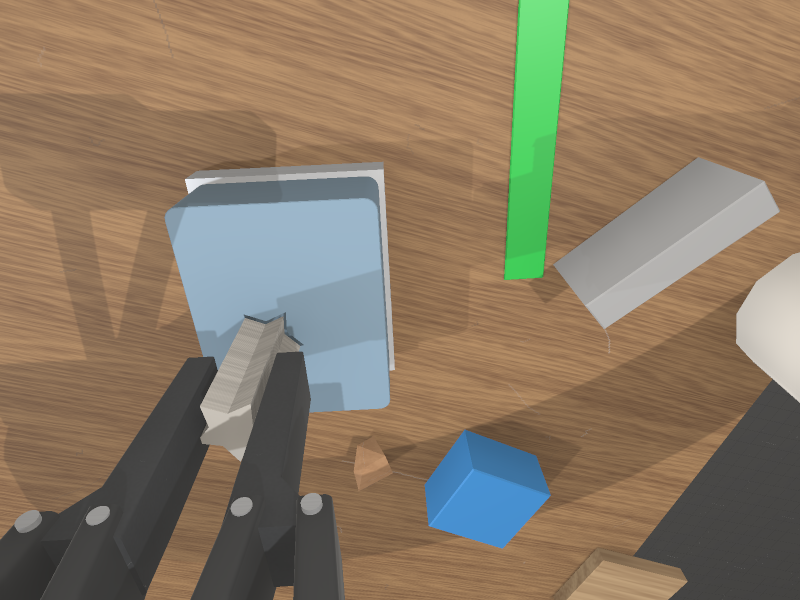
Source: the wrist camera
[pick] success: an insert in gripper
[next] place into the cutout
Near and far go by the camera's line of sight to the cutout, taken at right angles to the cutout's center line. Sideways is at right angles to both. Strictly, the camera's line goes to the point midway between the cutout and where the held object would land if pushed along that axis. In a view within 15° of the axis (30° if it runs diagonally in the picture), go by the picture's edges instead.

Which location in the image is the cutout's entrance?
(269, 337)
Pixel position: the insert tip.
(268, 339)
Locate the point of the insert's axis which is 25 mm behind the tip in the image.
(253, 377)
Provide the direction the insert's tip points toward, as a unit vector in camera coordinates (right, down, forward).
[-0.03, -0.47, 0.88]
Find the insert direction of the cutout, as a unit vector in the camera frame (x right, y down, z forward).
[-0.03, -0.47, 0.88]
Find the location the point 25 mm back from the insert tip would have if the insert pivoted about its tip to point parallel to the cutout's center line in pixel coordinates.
(254, 377)
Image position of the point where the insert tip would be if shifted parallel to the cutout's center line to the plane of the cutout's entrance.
(269, 337)
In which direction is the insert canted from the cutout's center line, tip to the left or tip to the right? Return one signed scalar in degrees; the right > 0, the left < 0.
0
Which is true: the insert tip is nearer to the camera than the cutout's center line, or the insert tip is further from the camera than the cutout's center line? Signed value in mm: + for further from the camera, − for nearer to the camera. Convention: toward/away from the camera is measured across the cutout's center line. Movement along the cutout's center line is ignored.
+0.1
